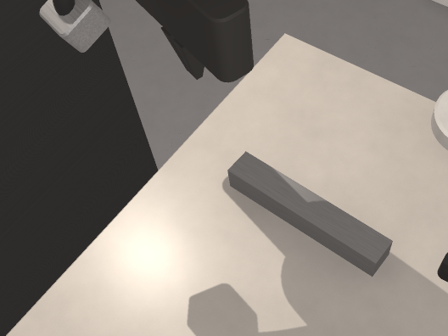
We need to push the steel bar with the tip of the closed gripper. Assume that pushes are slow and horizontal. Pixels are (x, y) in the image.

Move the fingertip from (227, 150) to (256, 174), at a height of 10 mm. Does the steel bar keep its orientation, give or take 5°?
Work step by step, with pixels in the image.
In the image, it goes mostly right.
The center of mass is at (306, 211).
The push's line passes through the center of mass.
Pushing right, through the center of mass, slides it with almost no turn.
Answer: Yes.
